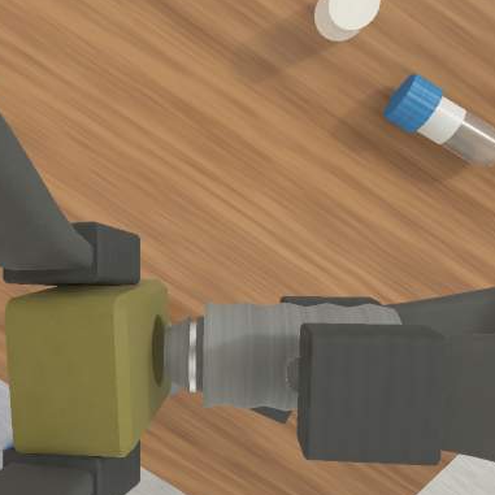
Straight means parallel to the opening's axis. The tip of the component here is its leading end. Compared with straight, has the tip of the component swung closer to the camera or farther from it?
closer
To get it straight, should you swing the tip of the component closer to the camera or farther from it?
farther
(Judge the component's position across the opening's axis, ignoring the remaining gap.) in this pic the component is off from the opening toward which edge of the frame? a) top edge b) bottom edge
b
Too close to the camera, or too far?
Too close.
